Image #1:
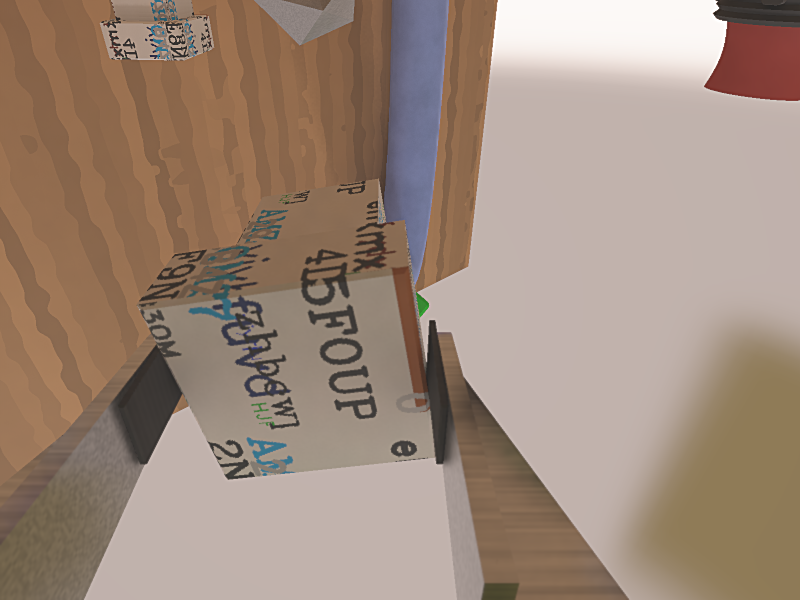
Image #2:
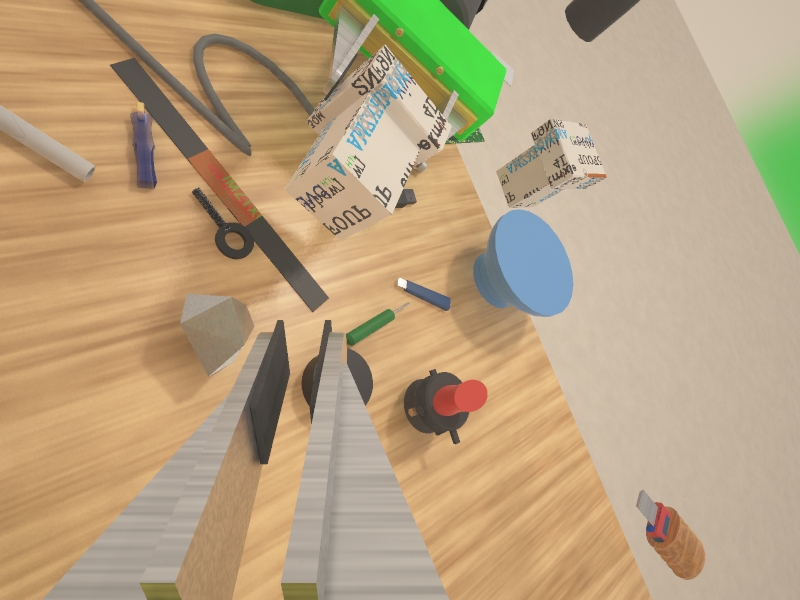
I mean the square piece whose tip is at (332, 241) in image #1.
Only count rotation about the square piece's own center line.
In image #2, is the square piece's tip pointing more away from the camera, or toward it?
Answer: Toward
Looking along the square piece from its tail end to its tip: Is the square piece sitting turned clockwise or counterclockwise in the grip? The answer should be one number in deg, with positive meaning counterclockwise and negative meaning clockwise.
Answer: 9
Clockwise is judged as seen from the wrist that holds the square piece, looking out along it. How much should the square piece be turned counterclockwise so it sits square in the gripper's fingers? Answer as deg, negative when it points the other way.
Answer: -9
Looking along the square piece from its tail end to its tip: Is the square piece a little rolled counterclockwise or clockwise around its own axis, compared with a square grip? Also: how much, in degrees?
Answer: 9° counterclockwise
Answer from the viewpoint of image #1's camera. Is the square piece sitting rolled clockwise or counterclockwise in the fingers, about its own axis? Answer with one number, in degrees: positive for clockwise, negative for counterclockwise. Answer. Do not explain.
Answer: -9
